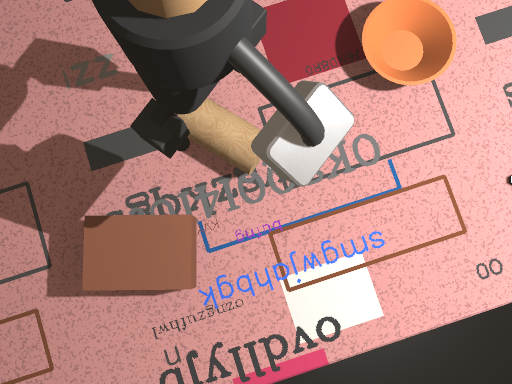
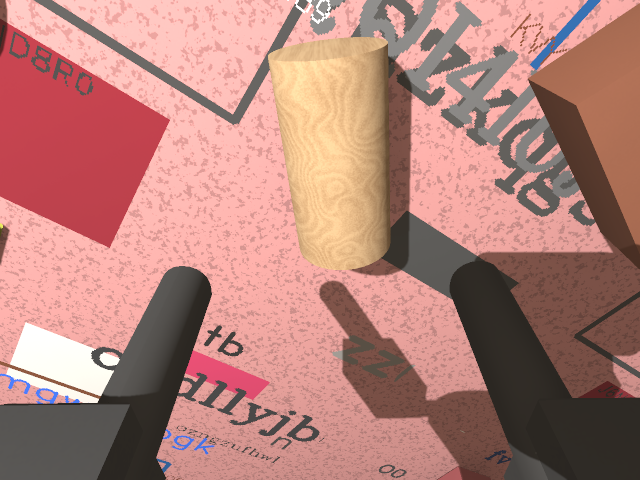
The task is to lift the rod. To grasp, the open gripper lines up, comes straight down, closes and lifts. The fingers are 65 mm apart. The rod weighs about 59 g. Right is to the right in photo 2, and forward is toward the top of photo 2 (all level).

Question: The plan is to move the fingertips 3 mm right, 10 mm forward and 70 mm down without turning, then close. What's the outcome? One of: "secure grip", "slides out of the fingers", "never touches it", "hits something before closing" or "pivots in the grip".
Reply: secure grip

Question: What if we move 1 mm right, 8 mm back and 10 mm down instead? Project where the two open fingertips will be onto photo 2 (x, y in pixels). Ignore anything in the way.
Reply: (227, 281) and (439, 277)

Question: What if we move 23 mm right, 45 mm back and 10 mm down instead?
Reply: (300, 362) and (483, 359)

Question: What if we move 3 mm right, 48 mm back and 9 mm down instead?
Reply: (246, 369) and (426, 367)

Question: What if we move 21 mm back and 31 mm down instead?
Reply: (240, 273) and (416, 270)
